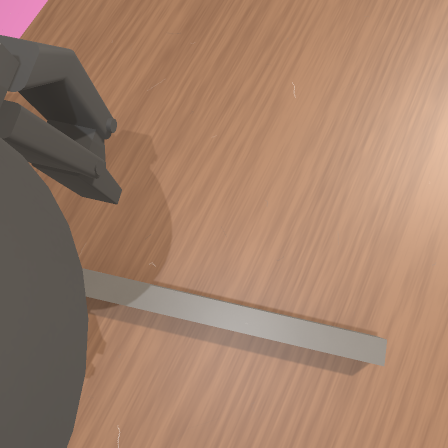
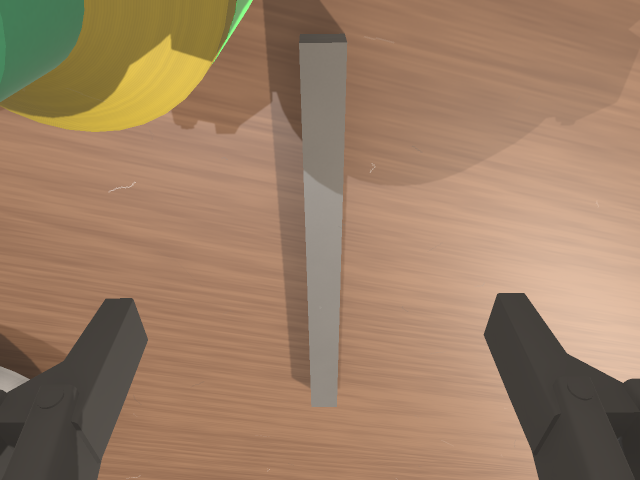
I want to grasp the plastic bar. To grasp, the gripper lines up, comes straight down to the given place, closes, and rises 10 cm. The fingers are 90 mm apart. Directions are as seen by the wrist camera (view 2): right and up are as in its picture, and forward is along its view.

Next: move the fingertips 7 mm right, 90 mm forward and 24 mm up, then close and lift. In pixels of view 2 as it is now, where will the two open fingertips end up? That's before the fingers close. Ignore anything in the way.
(235, 233) and (428, 230)

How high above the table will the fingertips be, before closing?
7 mm

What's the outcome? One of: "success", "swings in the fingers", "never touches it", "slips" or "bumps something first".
success

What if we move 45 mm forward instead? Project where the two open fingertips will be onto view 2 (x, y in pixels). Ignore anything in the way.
(192, 297) and (441, 294)

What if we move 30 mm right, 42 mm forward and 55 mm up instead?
(275, 141) and (529, 139)

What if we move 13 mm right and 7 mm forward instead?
(197, 315) and (526, 311)

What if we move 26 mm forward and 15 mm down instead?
(174, 352) and (458, 348)
